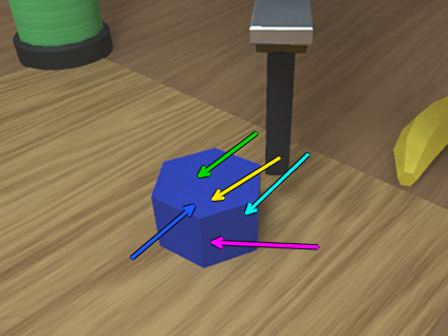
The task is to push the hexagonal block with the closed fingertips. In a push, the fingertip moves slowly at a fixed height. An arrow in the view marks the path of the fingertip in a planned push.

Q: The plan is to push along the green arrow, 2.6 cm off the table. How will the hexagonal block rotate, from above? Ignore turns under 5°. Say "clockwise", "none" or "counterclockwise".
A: counterclockwise
